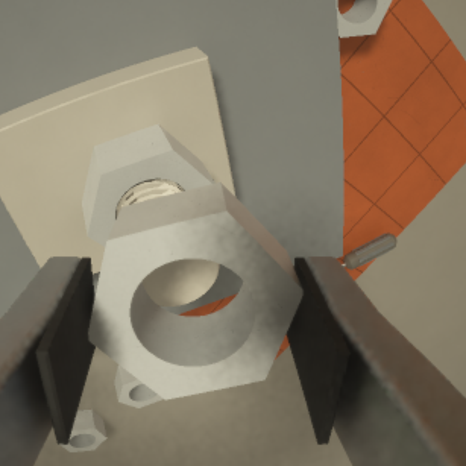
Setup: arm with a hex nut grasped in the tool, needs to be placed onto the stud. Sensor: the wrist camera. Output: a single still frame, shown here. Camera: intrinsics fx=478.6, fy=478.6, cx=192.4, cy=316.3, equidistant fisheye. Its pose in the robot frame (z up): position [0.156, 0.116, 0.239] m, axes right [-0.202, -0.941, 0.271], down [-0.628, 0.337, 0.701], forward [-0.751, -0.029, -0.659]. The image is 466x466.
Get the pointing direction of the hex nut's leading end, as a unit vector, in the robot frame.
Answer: [-0.32, -0.20, -0.93]

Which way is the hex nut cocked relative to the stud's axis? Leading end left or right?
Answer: right

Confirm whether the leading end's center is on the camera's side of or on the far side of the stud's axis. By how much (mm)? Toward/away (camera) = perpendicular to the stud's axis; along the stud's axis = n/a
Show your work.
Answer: Leading end at [192, 271], stud at [178, 276]
Gap along the axis ≈ 11.8 mm
Pushed straight on, it lands at [179, 241]
Its miss has a component of 32.5 px towards the camera
Scale that way ≈ 2.89 px/mm
Offset = 32.5 / 2.89 = 11.2 mm
Answer: camera's side, 11.2 mm

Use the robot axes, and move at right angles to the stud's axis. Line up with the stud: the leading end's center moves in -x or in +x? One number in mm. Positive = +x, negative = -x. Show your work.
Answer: Move right ≈ -3.7 mm, along [0.06, -1.00, 0.00]
Move away from the camera ≈ 11.2 mm, along [-1.00, -0.06, 0.00]
x: -3.7 × 0.06 + 11.2 × -1.0 = -11.4 mm
Answer: -11.4

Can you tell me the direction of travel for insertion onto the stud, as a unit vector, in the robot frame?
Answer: [0.00, 0.00, -1.00]

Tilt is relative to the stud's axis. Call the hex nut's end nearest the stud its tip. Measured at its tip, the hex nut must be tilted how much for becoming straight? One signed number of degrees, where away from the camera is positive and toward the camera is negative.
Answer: -20°

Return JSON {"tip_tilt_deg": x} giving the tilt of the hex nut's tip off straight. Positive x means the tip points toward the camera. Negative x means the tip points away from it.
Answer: {"tip_tilt_deg": -20}
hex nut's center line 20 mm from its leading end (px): [192, 315]
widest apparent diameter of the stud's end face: 81 px
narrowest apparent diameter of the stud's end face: 59 px
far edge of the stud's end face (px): [189, 302]
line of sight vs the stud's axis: 44°
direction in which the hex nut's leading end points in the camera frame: [0.00, -0.51, 0.86]
